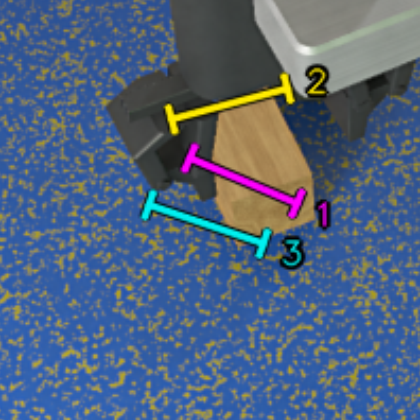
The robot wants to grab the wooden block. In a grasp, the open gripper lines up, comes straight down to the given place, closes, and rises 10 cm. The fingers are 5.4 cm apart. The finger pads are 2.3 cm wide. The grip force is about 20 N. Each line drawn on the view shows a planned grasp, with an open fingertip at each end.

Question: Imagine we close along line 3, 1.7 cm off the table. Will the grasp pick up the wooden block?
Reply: No
